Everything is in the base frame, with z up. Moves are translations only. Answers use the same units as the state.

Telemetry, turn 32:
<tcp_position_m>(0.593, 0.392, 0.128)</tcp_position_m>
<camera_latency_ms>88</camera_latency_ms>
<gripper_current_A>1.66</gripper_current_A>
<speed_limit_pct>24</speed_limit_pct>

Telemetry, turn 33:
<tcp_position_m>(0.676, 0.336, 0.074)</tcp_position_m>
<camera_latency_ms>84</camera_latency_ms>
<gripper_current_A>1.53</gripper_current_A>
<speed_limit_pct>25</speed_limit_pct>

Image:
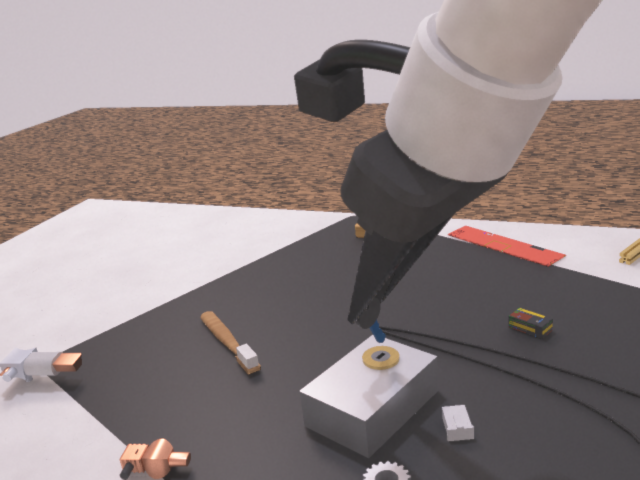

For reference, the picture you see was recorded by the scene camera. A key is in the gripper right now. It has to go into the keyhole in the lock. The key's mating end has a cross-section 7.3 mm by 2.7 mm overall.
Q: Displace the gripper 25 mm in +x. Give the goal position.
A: (0.701, 0.336, 0.074)
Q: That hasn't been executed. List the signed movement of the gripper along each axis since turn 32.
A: (0.083, -0.056, -0.054)
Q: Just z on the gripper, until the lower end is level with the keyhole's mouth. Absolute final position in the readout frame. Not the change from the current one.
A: (0.676, 0.336, 0.062)
